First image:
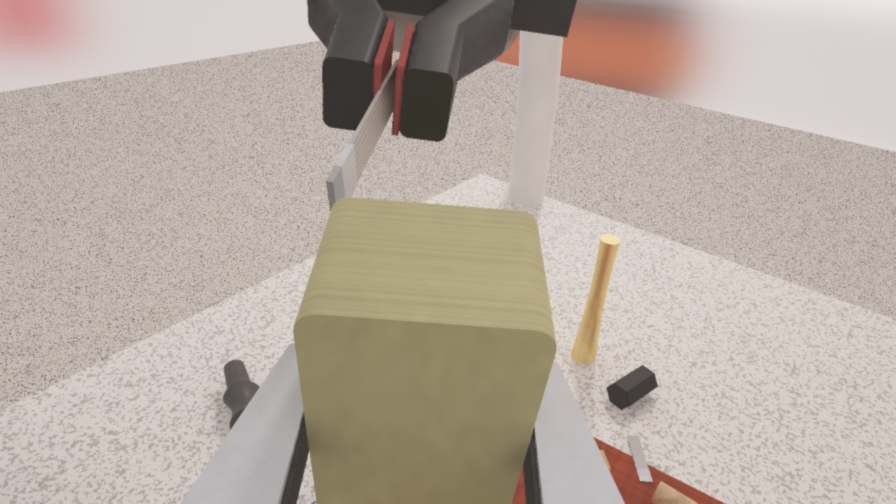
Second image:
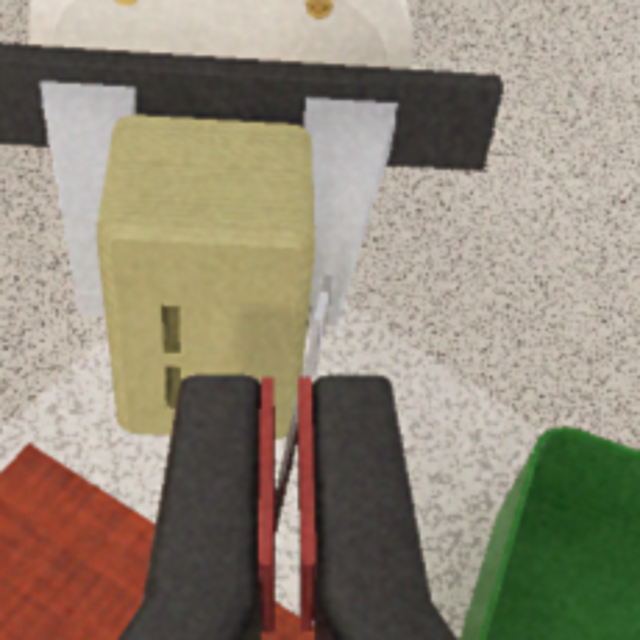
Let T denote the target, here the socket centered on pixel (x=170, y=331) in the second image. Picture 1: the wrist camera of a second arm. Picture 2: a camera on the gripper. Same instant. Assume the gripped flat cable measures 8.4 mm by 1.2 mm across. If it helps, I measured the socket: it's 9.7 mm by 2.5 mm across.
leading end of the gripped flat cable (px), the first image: [332, 202]
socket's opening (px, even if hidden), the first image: [460, 293]
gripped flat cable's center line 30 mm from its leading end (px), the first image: [385, 102]
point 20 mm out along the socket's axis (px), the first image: [461, 222]
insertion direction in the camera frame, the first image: [-0.03, 0.63, -0.77]
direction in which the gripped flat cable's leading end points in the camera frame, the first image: [-0.21, 0.70, -0.68]
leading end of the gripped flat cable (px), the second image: [325, 301]
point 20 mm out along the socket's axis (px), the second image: [161, 436]
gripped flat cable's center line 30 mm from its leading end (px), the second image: [290, 450]
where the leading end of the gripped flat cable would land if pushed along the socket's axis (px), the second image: [324, 273]
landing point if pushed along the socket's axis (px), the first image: [325, 223]
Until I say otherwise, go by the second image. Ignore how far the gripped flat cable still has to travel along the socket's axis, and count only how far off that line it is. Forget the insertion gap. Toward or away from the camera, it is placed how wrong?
Too much toward the camera
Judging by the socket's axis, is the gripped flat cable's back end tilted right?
no
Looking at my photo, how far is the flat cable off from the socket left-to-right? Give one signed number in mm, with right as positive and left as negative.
+21.5 mm
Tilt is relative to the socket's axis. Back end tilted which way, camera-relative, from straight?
Toward the camera.
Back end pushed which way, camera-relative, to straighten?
Away from the camera.
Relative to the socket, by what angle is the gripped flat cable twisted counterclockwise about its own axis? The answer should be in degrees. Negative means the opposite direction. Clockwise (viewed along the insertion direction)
-1.4
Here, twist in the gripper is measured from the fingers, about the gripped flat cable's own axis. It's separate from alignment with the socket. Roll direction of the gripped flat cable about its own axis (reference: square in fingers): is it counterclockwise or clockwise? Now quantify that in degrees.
clockwise, 5.4 deg
